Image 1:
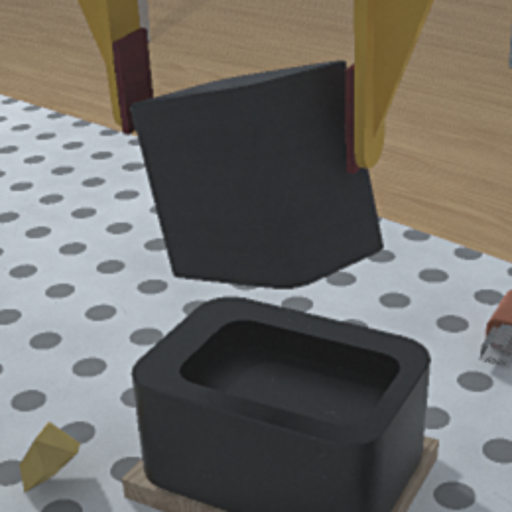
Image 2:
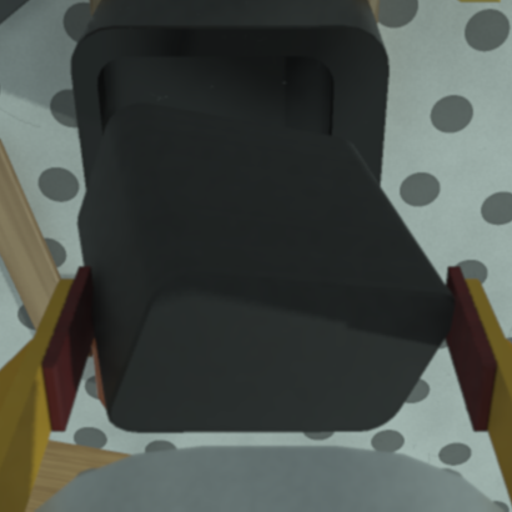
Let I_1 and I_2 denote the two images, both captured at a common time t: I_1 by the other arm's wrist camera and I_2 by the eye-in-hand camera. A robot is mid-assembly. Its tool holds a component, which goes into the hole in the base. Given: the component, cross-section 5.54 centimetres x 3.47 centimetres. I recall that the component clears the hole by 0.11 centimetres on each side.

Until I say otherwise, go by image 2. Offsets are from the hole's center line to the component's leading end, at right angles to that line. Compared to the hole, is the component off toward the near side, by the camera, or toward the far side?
Toward the near side, 3.2 mm.
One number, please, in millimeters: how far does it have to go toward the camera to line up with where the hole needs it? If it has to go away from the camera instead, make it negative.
-3.2 mm
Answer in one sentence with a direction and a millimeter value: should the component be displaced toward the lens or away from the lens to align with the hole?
It should be displaced 3.2 mm away from the lens.
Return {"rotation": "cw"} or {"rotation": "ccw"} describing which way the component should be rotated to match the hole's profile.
{"rotation": "ccw"}
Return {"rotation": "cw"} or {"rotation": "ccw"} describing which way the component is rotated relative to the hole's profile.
{"rotation": "cw"}
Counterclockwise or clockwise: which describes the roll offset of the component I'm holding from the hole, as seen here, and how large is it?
Clockwise, 21°.
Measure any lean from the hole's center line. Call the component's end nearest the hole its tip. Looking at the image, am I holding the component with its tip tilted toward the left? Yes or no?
Yes
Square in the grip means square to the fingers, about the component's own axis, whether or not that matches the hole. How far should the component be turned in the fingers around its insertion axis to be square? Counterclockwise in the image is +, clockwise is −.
22°
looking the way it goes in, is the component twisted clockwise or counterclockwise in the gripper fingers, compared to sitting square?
clockwise
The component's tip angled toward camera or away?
toward
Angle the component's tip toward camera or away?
away
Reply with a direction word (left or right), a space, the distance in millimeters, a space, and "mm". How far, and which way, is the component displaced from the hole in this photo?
right 2.3 mm
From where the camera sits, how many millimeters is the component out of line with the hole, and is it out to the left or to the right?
2.3 mm, to the right
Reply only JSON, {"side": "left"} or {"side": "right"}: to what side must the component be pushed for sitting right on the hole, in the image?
{"side": "left"}
